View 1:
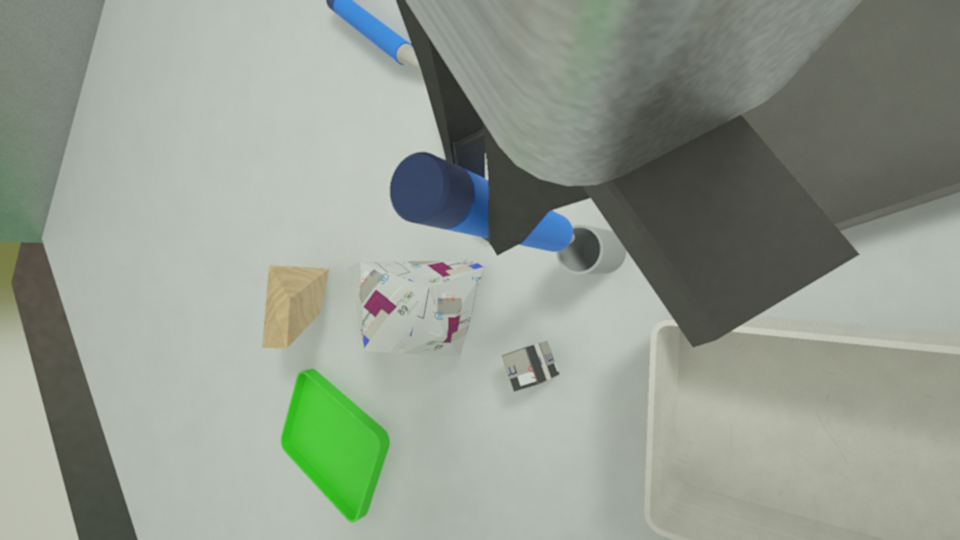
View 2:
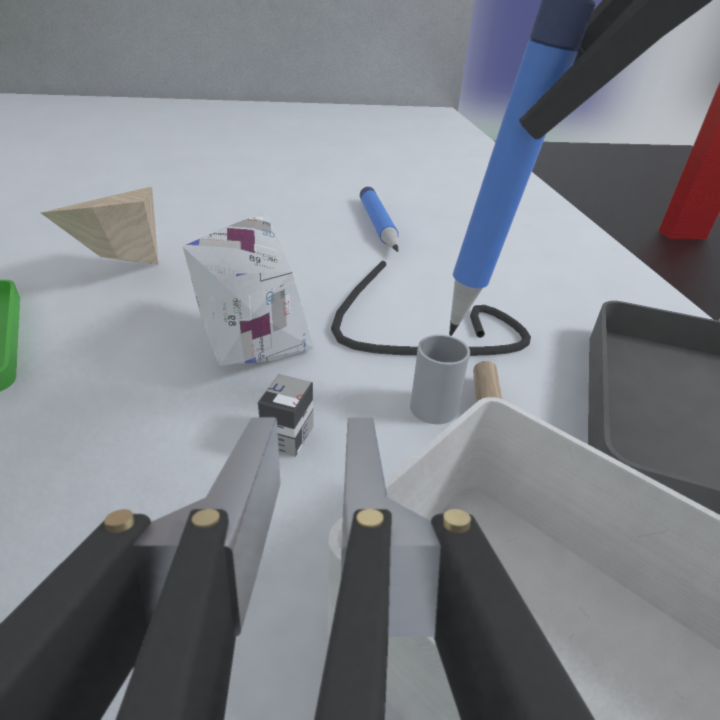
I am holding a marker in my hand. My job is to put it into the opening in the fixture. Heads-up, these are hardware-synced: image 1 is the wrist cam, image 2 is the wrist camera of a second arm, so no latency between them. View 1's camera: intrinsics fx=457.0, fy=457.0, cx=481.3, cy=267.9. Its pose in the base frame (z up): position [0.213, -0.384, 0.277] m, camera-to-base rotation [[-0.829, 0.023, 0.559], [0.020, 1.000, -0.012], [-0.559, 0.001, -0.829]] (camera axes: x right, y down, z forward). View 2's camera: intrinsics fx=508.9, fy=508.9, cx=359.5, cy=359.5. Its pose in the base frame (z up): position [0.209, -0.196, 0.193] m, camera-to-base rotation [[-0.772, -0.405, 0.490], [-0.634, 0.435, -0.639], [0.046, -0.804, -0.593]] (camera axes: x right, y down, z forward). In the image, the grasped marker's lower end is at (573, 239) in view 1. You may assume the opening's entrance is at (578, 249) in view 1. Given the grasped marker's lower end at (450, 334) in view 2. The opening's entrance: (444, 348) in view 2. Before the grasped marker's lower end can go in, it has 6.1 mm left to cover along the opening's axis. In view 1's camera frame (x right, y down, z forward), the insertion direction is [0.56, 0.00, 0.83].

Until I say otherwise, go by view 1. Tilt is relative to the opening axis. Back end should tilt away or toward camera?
away
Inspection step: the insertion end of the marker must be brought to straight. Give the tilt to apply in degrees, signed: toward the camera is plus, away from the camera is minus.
7.2°
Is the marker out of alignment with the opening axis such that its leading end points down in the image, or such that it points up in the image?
down
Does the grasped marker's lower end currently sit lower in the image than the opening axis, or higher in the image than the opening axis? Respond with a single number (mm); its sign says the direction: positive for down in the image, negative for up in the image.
-5.1
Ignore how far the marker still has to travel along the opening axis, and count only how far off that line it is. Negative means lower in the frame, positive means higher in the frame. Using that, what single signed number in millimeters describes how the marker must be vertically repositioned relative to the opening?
-5.1 mm
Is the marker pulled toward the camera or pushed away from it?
pushed
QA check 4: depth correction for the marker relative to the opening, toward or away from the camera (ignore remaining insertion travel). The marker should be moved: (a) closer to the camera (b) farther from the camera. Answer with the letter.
a
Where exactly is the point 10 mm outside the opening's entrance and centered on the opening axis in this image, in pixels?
(571, 248)
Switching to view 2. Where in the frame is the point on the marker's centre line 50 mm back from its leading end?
(480, 249)
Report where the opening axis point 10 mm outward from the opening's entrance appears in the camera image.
(446, 332)
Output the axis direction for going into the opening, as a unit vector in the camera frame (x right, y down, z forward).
[-0.05, 0.80, 0.59]
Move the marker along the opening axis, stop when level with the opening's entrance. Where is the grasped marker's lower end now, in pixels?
(448, 344)
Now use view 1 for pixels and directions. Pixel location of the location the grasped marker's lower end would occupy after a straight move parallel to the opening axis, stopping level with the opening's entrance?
(578, 239)
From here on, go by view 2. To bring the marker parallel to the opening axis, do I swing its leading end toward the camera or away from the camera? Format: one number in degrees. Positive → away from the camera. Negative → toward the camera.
-1.8
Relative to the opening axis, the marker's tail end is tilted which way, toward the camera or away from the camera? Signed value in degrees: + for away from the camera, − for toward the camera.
-1.8
